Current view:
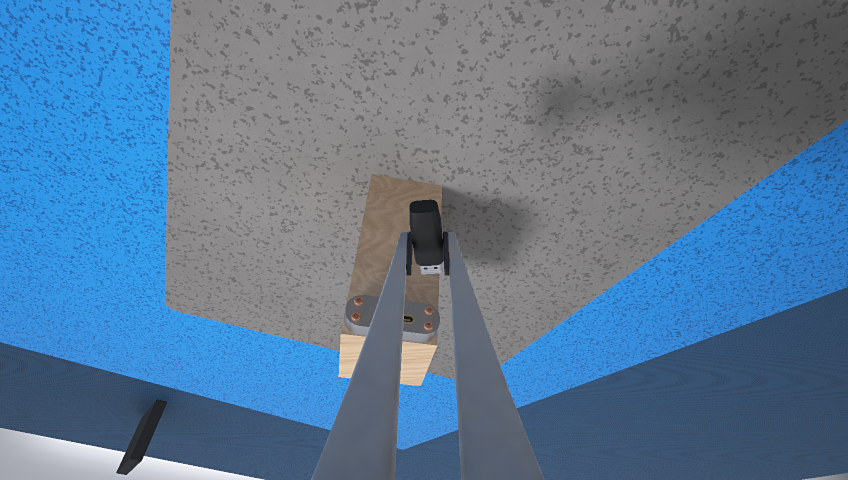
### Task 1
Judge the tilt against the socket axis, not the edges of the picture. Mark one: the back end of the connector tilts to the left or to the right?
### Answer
left
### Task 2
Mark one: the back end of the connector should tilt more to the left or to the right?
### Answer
right
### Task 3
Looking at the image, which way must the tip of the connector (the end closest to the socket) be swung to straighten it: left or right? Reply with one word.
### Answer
left
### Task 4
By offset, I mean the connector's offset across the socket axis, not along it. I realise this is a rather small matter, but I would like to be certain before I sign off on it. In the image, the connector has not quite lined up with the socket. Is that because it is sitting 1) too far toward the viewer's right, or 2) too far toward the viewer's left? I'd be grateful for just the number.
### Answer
1
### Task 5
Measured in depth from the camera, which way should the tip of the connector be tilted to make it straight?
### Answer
Away from the camera
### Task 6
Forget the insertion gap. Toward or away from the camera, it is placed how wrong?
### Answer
Too much toward the camera
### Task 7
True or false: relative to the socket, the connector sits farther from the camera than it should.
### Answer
False
